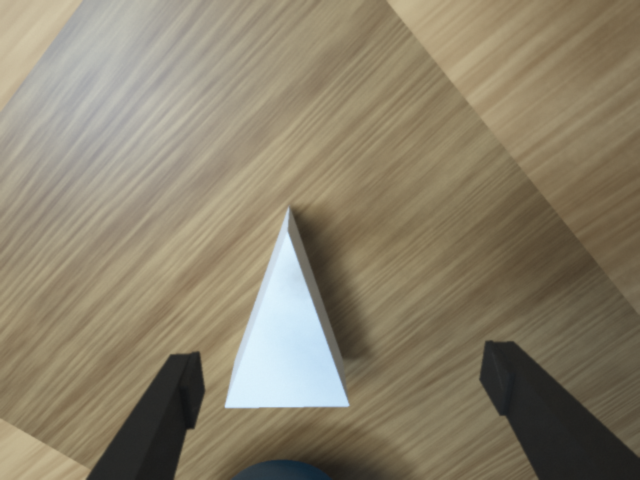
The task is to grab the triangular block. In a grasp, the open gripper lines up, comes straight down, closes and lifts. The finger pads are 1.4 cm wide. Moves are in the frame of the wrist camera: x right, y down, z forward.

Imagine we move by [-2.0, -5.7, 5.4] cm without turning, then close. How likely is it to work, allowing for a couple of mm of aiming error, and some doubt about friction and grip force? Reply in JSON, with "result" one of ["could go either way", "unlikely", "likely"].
{"result": "unlikely"}

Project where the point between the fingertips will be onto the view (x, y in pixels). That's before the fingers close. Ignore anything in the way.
[285, 183]

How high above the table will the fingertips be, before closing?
1.3 cm
